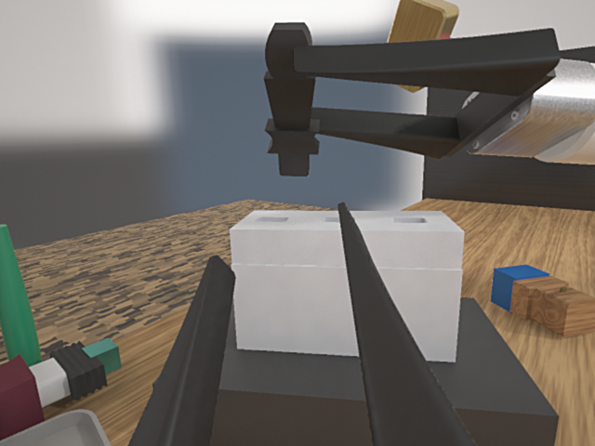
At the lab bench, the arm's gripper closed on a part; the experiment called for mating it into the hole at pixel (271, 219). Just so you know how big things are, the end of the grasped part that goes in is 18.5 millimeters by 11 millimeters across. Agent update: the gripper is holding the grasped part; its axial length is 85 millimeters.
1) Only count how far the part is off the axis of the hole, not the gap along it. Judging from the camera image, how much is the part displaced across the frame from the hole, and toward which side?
15.8 mm toward the right
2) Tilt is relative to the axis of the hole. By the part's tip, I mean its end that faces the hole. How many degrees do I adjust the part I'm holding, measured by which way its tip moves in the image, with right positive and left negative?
-2°
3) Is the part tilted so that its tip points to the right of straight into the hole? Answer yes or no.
yes
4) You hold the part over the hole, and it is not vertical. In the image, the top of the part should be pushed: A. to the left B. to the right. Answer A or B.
B
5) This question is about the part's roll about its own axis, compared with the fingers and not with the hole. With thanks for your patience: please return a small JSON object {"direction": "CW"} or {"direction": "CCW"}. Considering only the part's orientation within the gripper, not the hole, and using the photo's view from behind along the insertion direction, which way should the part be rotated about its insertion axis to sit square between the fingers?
{"direction": "CCW"}
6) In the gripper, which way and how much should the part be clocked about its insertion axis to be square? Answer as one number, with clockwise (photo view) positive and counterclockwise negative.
-25°
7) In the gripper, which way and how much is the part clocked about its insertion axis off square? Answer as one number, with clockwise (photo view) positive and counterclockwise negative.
25°
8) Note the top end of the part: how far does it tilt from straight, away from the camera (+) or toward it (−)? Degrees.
-30°
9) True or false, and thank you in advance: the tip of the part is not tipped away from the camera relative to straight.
False
